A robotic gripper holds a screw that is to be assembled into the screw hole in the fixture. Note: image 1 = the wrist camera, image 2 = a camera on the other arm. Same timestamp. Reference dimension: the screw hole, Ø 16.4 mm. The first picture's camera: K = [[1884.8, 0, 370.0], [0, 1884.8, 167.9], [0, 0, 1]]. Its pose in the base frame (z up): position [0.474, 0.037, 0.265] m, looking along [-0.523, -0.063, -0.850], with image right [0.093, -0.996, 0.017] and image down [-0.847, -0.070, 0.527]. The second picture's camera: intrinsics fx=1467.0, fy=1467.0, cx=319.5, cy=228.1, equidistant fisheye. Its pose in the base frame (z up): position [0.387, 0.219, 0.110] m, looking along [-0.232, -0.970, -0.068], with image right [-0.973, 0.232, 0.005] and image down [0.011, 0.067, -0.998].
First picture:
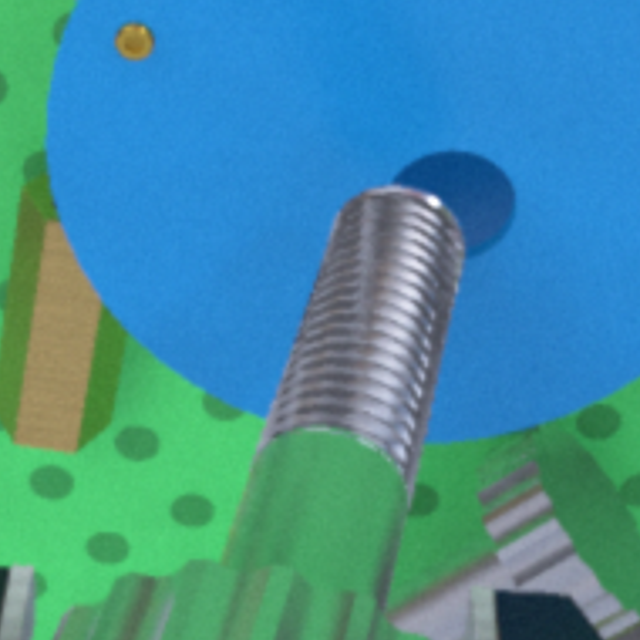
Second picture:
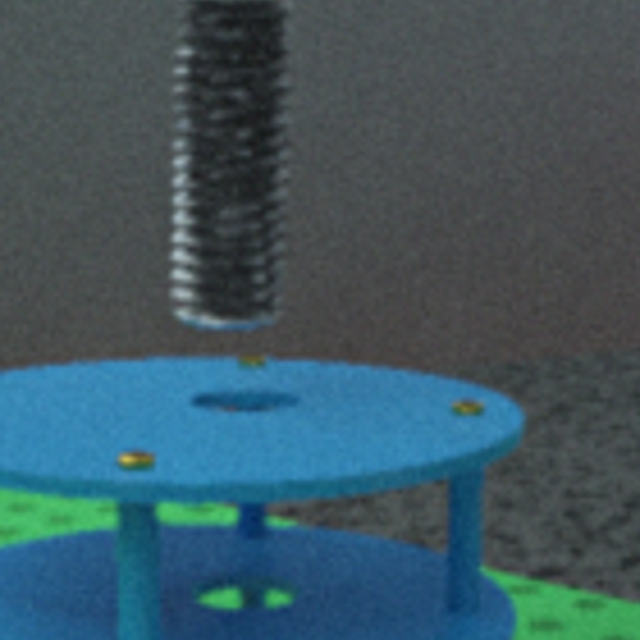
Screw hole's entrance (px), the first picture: [450, 207]
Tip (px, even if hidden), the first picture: [399, 240]
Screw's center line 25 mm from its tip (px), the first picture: [363, 368]
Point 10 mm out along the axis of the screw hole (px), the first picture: [455, 252]
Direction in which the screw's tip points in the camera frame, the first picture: [0.16, -0.50, 0.85]
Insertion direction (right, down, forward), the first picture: [-0.02, -0.53, 0.85]
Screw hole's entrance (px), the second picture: [244, 400]
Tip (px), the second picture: [226, 313]
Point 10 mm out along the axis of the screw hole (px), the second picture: [244, 332]
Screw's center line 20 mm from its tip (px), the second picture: [231, 172]
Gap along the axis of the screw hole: 13.8 mm
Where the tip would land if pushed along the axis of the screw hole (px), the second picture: [227, 410]
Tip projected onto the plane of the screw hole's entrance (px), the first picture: [396, 176]

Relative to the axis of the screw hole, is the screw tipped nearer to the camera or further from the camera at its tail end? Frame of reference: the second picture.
Nearer

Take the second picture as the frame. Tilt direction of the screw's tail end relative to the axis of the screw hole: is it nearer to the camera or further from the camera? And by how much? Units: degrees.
10.4 deg nearer

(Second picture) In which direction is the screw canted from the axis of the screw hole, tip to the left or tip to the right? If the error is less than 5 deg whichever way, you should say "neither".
neither

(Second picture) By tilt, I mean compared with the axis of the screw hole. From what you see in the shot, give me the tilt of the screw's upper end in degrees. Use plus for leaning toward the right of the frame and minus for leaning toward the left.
1.7°

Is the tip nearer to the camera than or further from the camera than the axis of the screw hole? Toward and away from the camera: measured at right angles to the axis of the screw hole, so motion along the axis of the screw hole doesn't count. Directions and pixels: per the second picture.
Nearer

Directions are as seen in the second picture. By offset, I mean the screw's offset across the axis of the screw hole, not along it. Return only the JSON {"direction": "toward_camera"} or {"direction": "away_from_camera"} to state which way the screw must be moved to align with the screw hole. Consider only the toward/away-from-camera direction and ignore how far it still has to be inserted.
{"direction": "away_from_camera"}

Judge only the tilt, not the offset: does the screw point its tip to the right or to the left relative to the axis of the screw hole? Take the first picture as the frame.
Right

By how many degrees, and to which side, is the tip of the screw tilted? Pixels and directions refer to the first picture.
10.3° to the right

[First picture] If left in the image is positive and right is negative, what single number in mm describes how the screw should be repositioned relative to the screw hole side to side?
-6.3 mm

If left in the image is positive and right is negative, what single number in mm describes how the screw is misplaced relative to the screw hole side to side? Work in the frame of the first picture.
+6.3 mm

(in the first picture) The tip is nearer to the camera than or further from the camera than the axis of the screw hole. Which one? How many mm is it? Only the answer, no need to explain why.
5.0 mm nearer
